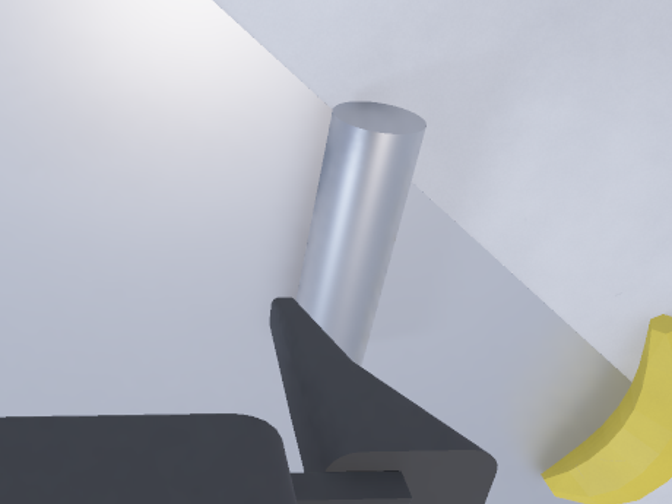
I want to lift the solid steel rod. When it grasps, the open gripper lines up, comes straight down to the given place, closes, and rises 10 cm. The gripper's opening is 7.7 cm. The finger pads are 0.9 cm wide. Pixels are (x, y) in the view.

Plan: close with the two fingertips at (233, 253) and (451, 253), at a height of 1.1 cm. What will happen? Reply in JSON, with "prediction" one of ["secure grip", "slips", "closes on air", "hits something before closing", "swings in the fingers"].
{"prediction": "secure grip"}
